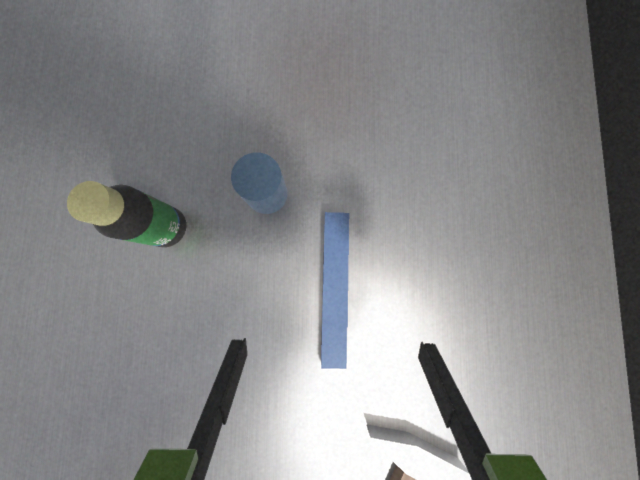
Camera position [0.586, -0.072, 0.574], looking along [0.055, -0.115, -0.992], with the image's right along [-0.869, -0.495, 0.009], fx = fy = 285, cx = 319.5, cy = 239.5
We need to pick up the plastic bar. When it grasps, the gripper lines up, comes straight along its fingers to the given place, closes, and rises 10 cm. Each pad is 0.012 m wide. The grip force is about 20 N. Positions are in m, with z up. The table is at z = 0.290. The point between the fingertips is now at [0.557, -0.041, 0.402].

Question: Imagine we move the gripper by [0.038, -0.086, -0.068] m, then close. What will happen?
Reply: The fingers miss it, and close on air.

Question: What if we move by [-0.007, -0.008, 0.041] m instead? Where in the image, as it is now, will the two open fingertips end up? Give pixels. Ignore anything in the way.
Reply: [247, 360] and [473, 364]

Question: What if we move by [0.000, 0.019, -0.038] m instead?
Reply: [246, 357] and [388, 359]

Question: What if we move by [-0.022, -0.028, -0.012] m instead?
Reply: [304, 319] and [463, 322]

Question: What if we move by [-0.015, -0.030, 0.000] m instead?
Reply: [295, 312] and [464, 315]

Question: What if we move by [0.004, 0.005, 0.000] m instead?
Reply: [236, 349] and [408, 352]

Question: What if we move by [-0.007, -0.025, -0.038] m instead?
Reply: [286, 306] and [425, 309]

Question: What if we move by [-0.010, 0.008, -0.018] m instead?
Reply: [259, 359] and [416, 362]

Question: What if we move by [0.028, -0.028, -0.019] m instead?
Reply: [239, 278] and [390, 281]
